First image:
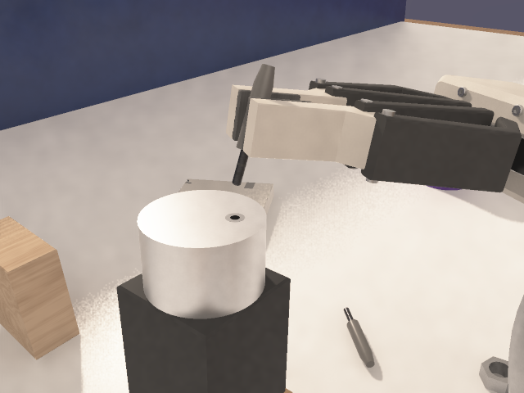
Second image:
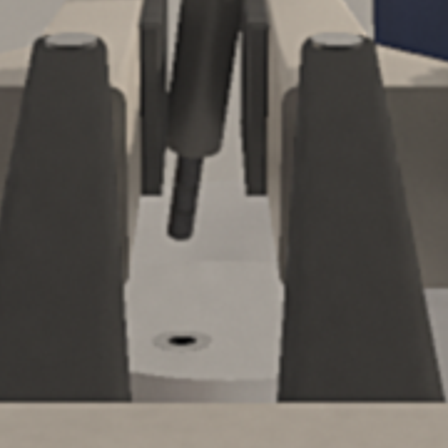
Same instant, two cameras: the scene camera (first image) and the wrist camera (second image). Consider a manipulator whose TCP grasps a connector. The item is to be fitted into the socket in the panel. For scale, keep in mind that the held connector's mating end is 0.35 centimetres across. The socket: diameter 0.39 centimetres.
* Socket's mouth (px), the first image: [235, 217]
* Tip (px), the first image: [236, 184]
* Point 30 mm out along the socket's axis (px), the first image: [234, 145]
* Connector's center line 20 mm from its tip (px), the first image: [249, 134]
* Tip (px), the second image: [179, 236]
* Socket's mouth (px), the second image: [182, 340]
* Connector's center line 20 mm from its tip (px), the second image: [198, 100]
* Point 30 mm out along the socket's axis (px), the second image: [181, 114]
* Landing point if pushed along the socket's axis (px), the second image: [179, 341]
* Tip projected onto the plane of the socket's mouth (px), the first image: [236, 217]
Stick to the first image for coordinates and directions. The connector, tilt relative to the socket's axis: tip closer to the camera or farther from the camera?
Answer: Closer
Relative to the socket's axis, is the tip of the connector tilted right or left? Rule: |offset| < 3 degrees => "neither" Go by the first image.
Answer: Left
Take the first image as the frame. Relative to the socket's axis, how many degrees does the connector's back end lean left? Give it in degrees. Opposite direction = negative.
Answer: -15
